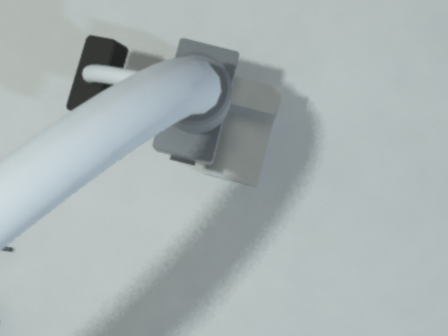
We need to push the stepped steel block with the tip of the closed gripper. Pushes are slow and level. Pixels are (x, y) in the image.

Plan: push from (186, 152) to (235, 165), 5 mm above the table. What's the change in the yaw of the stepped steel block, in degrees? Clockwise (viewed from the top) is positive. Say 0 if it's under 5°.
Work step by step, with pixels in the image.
In the image, it goes mostly right.
The center of mass is at (245, 118).
The push's line passes below the center of mass.
Pushing right, below the center of mass, turns it counterclockwise.
Answer: -29
